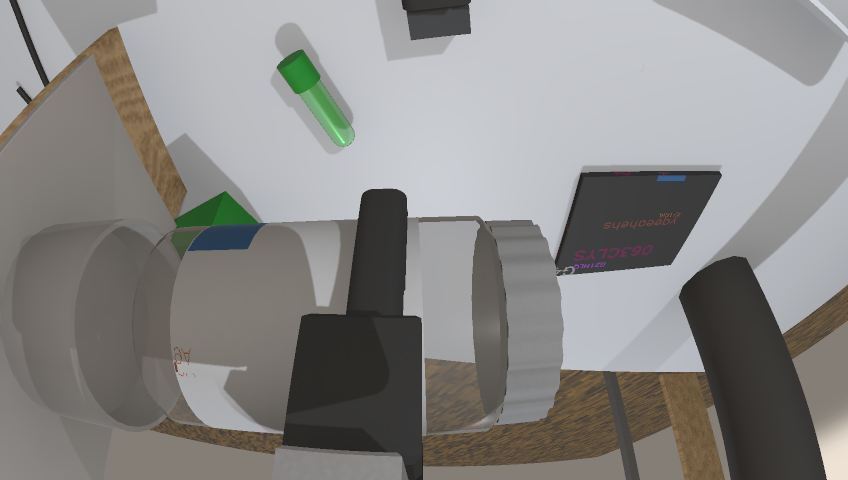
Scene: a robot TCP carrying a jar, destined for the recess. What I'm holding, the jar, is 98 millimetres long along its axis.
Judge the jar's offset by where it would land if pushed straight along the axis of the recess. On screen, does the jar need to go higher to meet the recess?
No
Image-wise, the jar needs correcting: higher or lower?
Lower
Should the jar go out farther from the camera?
No
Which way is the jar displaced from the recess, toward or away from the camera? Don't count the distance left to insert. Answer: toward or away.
away
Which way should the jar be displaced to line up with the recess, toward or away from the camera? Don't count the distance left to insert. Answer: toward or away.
toward
